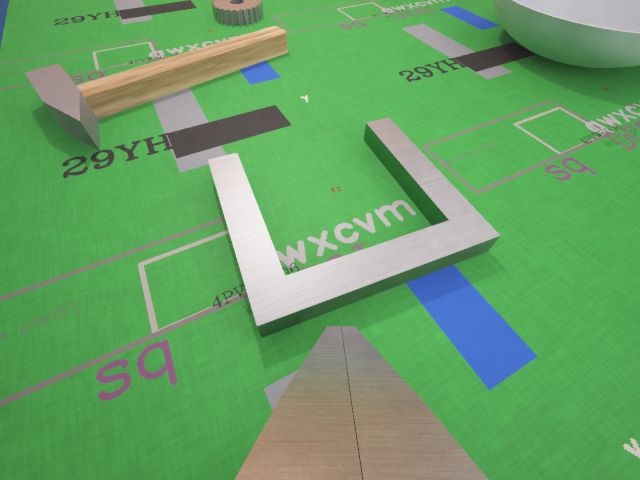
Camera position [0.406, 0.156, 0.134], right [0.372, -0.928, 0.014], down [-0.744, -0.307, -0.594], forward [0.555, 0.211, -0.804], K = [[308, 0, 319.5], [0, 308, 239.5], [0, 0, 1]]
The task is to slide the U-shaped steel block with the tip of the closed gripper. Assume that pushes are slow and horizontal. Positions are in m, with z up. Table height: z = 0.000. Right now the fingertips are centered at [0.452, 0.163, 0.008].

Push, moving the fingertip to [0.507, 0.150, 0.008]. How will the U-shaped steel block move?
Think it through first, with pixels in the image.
The push goes from [340, 331] to [400, 242].
In the image, it goes mostly up.
The center of mass is at [349, 219].
The push's line passes right of the center of mass.
Pushing up, right of the center of mass, turns it counterclockwise.
Answer: It slides, and turns counterclockwise by about 10° (seen from above).
